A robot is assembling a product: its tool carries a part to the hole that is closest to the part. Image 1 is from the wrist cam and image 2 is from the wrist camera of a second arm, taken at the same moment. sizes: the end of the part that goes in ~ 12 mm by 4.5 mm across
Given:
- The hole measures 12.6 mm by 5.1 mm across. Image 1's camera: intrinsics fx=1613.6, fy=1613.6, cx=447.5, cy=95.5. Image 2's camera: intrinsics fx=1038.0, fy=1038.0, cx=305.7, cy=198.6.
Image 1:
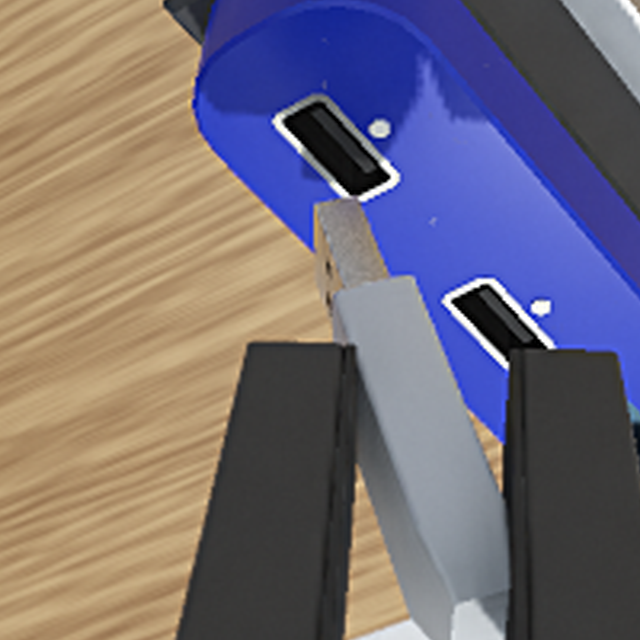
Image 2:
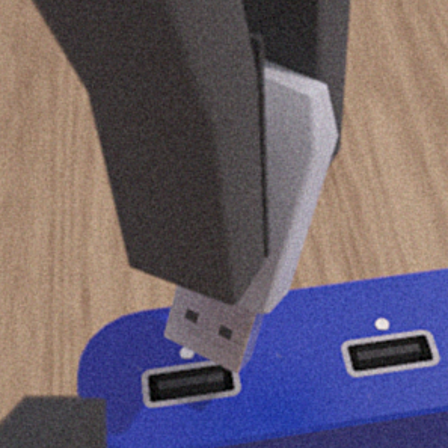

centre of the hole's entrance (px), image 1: (337, 149)
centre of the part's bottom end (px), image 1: (335, 237)
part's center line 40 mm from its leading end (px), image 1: (468, 595)
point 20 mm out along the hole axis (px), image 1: (322, 287)
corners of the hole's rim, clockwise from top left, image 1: (279, 120), (319, 98), (393, 178), (353, 199)
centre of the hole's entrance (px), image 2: (191, 382)
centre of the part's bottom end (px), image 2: (207, 348)
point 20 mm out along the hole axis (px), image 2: (180, 296)
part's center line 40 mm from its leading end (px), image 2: (277, 97)
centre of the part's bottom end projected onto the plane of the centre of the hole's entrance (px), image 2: (211, 388)
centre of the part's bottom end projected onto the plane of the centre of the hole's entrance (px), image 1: (342, 173)
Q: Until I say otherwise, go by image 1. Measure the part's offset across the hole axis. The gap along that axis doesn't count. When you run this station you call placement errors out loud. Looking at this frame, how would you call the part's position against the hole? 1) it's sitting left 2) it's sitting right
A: 2
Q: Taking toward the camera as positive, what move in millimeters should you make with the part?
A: 3.1 mm
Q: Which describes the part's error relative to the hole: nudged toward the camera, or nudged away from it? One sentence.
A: It's nudged away from the camera.
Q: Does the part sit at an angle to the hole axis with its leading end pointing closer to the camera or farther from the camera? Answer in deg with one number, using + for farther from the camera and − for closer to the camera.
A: -6
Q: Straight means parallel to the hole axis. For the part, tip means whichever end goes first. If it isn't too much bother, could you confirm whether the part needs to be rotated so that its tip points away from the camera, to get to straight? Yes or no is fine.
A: Yes
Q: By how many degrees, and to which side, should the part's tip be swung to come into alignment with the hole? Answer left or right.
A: 20 degrees, right
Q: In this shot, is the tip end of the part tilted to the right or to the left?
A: It's tilted to the left.
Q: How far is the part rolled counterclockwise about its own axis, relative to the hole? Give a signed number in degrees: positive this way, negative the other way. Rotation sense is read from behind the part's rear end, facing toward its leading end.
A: -36
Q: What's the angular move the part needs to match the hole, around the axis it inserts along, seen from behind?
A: 36 degrees counterclockwise
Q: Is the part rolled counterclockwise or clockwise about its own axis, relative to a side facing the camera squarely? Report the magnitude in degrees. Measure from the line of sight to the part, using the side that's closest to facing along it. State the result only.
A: clockwise, 13°
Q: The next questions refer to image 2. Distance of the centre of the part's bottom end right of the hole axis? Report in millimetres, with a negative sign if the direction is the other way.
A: +2.9
